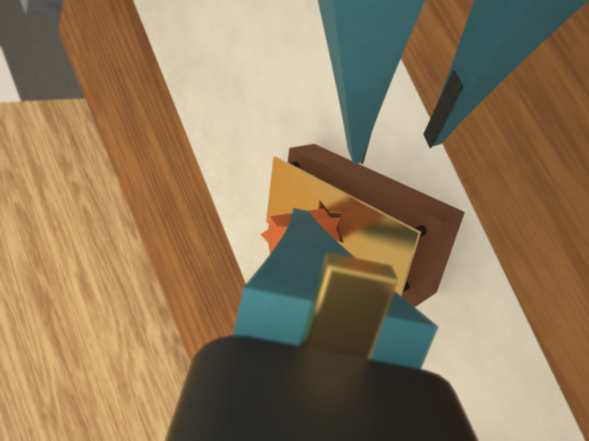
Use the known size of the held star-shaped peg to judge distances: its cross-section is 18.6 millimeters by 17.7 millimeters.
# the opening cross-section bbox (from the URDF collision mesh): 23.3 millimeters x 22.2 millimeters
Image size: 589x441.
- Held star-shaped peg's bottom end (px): [327, 226]
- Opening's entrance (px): [326, 224]
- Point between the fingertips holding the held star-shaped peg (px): [295, 232]
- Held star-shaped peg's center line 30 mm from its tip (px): [286, 234]
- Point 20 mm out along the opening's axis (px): [298, 234]
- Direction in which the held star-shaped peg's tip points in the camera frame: [0.68, -0.09, 0.73]
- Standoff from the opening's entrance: 1 mm
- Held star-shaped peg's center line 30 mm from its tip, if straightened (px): [284, 242]
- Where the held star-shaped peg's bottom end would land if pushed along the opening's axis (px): [329, 226]
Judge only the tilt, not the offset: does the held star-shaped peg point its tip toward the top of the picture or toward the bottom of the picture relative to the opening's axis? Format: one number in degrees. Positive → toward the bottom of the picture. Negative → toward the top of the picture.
+5.5
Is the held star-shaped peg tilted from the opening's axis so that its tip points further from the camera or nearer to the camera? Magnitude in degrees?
Further, 6.7°
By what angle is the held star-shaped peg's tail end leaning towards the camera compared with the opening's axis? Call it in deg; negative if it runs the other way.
+6.7
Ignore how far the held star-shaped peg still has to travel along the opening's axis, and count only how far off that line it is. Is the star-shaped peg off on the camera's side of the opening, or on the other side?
the camera's side
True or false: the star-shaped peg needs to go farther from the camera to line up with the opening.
True
